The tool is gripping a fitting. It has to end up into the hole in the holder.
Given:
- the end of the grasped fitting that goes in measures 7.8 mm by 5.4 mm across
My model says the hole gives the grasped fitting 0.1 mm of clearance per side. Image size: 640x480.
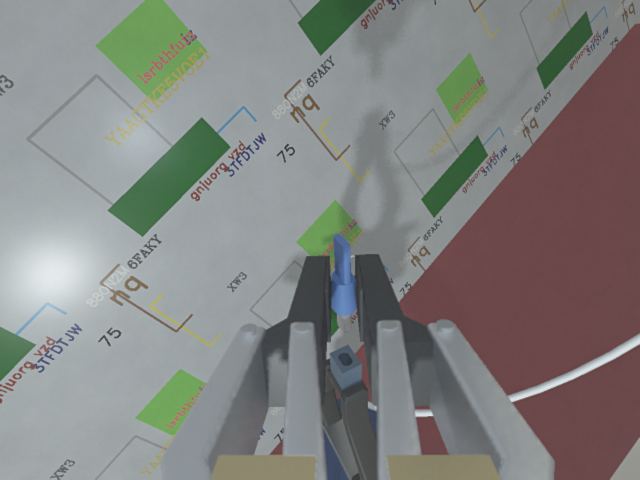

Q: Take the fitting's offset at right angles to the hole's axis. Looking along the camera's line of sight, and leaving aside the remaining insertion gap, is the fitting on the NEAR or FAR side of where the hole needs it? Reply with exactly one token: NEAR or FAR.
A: FAR
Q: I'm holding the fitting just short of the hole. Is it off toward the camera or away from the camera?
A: It's off away from the camera.
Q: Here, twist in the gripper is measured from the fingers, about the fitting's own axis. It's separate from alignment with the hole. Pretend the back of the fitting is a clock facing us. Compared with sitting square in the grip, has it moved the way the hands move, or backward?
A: It has moved backward, 28°.
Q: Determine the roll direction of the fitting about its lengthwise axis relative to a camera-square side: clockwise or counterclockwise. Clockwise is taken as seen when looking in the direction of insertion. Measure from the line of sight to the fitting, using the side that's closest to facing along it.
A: counterclockwise
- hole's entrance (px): (345, 358)
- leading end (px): (344, 325)
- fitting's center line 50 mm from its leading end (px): (341, 244)
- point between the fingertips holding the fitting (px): (342, 277)
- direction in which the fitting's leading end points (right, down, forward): [0.06, 0.80, 0.60]
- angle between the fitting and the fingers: 72 degrees
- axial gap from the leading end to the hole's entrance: 21.3 mm
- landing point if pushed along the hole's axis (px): (345, 352)
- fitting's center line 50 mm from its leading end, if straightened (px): (341, 244)
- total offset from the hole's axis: 3.6 mm
